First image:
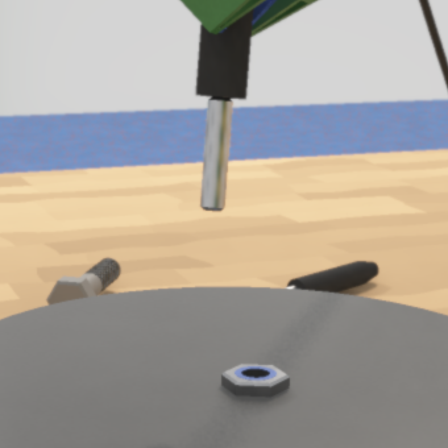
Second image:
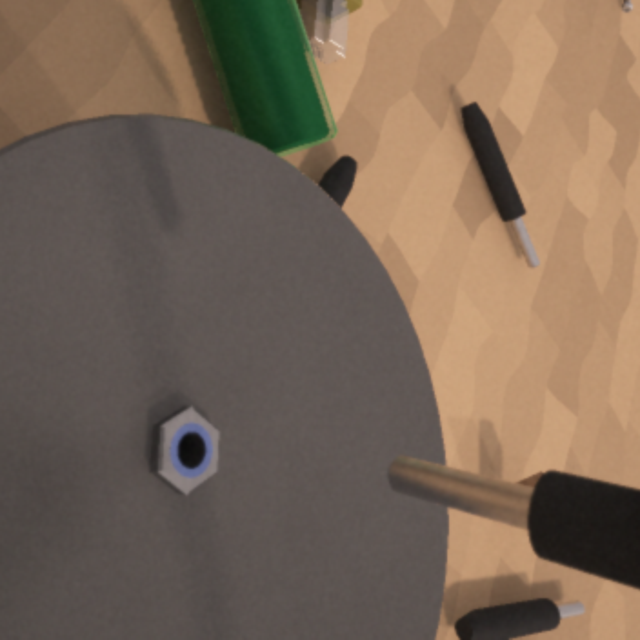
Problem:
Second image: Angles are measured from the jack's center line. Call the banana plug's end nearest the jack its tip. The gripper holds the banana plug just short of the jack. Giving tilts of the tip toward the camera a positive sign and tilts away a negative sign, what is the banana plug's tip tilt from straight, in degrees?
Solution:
+3°
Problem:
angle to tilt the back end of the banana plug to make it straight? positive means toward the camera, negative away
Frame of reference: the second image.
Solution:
+3°
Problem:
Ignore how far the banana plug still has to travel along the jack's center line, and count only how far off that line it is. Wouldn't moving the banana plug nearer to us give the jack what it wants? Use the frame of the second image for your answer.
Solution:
Yes
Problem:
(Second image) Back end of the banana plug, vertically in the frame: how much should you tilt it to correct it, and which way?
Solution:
10°, up
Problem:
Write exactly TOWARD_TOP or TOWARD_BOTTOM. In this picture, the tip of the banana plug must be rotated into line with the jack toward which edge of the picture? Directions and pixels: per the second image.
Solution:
TOWARD_BOTTOM
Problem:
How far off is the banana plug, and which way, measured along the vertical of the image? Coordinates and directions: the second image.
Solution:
2 mm toward the bottom
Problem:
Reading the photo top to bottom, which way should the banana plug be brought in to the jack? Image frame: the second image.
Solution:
Toward the top
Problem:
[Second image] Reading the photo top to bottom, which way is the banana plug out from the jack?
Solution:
Toward the bottom
